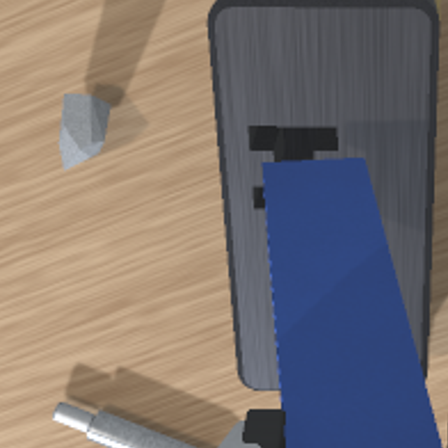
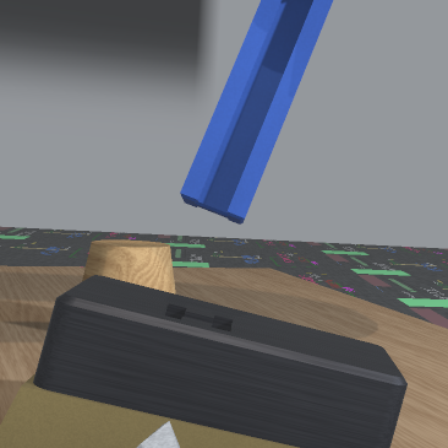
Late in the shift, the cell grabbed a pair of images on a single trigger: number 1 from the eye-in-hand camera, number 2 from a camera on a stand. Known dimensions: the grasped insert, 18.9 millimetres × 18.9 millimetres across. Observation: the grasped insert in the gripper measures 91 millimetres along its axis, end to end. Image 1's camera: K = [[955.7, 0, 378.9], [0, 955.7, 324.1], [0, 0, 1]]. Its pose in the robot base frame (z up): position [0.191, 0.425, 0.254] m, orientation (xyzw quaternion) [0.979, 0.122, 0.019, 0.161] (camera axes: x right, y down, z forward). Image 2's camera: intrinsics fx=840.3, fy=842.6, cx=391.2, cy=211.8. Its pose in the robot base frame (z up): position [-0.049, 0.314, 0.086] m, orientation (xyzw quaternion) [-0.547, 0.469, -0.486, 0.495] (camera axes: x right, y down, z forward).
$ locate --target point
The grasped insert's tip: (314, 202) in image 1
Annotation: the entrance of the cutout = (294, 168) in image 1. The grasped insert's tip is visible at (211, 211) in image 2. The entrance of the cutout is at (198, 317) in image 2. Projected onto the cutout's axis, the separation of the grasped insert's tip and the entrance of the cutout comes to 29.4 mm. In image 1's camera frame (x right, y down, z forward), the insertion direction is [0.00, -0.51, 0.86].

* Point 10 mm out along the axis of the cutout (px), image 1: (290, 185)
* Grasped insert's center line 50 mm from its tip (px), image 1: (342, 368)
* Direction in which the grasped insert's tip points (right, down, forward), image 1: [-0.14, -0.60, 0.79]
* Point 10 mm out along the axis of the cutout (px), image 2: (208, 283)
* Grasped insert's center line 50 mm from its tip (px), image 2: (276, 55)
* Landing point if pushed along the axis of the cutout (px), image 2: (184, 309)
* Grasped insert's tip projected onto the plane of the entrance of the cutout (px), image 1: (323, 149)

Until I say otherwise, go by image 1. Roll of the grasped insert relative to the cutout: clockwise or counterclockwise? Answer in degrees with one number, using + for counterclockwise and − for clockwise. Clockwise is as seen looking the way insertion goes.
0.0

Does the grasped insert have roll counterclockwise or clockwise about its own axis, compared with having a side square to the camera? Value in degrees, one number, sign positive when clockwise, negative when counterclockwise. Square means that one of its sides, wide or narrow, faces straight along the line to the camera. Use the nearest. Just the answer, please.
6.6

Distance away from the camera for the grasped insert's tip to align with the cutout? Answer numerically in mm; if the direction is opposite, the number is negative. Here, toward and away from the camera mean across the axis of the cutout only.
5.7

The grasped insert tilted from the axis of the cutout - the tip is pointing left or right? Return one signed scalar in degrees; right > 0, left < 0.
-9.2

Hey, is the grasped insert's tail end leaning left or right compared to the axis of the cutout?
Right

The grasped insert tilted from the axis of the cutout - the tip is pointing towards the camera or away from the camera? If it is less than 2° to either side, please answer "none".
Towards

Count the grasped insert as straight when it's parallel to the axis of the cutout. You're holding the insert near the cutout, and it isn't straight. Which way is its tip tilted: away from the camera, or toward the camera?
toward

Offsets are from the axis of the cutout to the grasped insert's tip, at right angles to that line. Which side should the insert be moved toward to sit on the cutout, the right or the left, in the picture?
left

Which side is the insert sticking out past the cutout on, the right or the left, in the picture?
right
